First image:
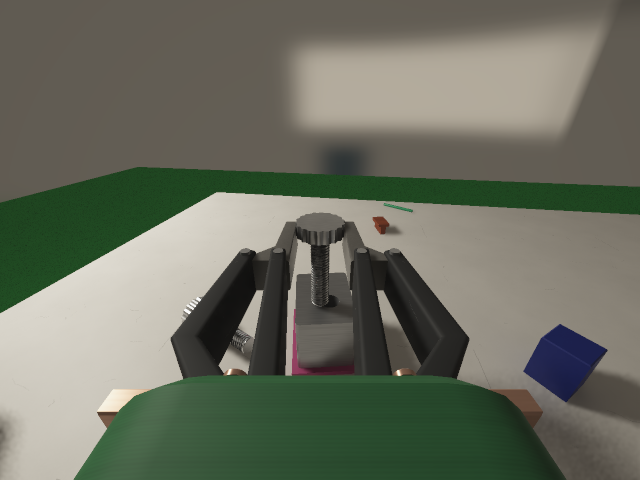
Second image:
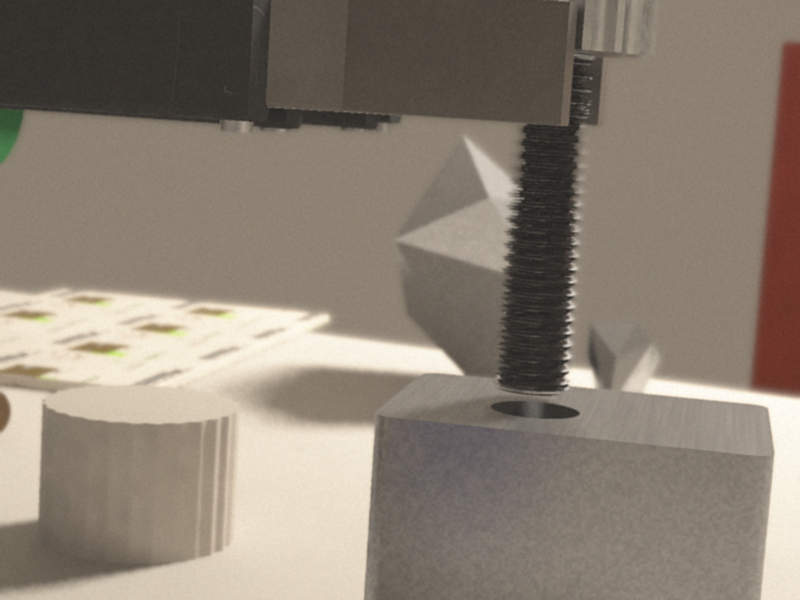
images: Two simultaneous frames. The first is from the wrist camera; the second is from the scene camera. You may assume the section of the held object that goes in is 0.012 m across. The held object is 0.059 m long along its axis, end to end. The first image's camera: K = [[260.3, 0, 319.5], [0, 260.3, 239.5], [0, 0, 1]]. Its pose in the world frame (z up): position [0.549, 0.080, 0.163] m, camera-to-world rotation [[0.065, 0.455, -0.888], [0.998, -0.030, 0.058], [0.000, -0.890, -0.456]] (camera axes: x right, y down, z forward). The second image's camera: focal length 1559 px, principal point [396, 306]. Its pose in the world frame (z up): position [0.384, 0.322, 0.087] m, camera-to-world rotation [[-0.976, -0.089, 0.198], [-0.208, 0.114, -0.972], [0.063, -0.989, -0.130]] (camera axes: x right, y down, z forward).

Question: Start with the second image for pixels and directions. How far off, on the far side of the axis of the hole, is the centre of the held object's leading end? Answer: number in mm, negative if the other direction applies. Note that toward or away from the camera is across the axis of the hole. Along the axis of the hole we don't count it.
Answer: 6.9
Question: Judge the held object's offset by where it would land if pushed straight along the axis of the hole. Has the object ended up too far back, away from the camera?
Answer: Yes
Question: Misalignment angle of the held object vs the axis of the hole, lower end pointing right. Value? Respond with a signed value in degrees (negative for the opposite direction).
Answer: 0
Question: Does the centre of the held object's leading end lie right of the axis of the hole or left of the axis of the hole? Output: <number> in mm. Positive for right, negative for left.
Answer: -0.8
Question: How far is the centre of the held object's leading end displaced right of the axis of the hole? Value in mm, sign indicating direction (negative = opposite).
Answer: -0.8
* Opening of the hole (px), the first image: [329, 301]
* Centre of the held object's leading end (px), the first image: [320, 300]
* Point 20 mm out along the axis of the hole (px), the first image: [330, 277]
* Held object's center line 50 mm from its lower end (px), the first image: [320, 235]
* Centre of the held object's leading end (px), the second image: [531, 388]
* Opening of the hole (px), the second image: [535, 409]
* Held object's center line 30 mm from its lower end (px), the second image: [546, 191]
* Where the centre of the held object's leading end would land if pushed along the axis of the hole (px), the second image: [530, 400]
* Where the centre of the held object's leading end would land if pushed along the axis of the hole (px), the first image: [320, 303]
